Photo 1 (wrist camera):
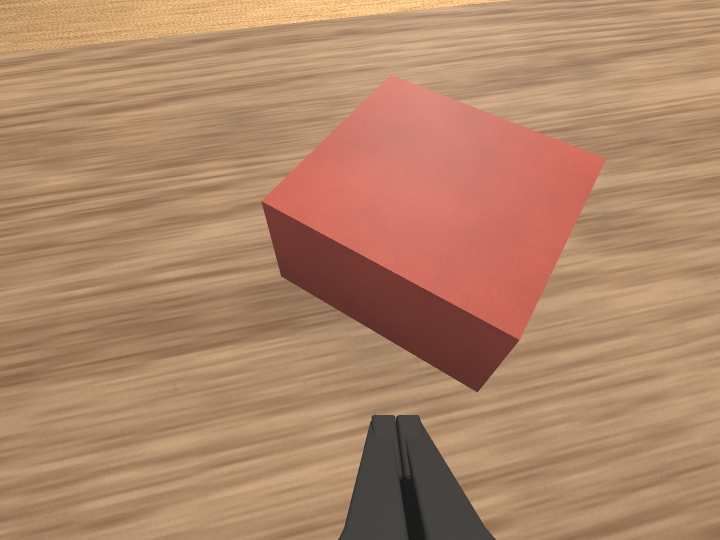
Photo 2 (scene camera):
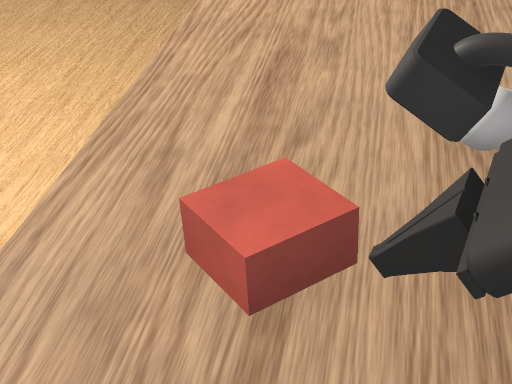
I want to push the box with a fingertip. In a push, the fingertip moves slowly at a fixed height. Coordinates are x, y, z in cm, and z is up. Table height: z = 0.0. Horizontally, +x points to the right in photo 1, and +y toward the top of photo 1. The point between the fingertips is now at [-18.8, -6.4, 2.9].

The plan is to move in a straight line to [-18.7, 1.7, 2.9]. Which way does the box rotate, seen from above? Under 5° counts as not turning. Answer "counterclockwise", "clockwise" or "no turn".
clockwise

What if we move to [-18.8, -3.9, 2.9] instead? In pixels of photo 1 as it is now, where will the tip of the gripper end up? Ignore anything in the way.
[390, 347]

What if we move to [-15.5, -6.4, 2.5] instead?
[521, 444]

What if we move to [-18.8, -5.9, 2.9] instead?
[393, 419]

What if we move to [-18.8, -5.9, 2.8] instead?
[392, 420]

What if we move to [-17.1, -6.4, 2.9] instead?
[462, 441]

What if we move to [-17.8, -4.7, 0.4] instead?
[416, 399]

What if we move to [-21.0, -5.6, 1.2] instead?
[311, 423]
